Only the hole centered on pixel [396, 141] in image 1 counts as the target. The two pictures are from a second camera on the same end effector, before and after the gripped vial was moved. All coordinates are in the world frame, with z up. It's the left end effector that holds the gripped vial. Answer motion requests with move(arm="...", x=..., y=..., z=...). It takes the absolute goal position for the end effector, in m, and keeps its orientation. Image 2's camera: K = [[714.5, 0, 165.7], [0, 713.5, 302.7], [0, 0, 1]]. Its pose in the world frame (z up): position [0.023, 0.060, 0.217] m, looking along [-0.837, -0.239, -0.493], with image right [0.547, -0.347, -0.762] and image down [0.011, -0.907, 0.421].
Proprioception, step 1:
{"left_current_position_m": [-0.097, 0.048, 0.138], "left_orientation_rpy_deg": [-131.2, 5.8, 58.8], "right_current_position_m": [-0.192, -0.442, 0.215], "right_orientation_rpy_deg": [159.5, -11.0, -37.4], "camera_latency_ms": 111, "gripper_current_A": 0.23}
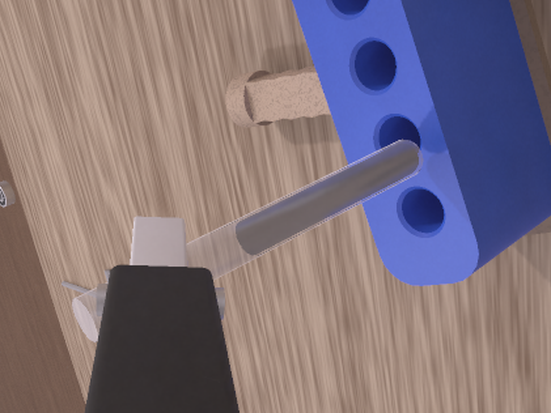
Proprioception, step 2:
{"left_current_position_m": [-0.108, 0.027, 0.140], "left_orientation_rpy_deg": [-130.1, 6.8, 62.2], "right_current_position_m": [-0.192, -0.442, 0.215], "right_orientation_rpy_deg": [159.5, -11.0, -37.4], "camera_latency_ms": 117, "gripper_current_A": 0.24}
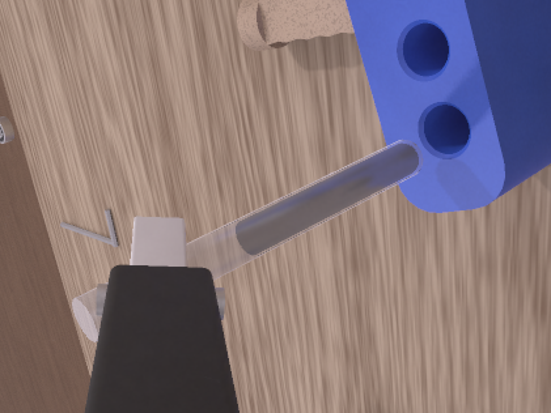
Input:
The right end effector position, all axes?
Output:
[-0.192, -0.442, 0.215]
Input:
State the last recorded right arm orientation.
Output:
[159.5, -11.0, -37.4]
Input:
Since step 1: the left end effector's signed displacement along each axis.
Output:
[-0.011, -0.021, 0.002]
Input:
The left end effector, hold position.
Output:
move(arm="left", x=-0.108, y=0.027, z=0.140)
